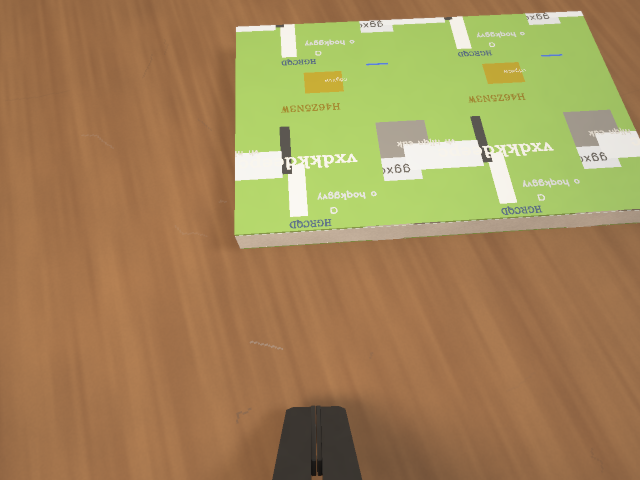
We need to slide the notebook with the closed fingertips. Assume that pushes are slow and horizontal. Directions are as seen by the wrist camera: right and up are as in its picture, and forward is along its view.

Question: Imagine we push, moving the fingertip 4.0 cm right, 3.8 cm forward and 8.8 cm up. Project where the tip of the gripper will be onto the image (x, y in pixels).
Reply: [417, 152]

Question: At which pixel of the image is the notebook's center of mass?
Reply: [427, 118]

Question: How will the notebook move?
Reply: It slides along with almost no turn.
